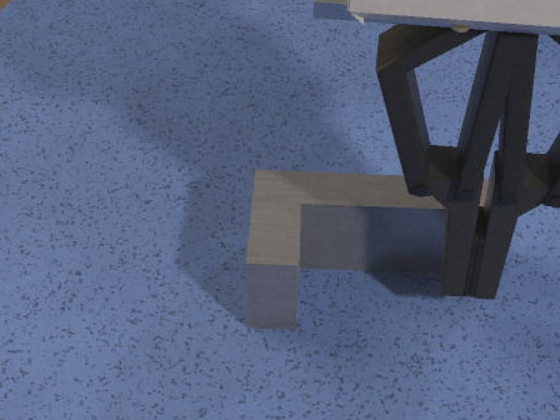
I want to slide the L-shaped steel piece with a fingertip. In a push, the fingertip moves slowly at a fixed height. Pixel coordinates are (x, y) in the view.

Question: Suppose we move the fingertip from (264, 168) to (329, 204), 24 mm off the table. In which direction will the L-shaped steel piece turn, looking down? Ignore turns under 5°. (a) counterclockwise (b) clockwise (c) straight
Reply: a
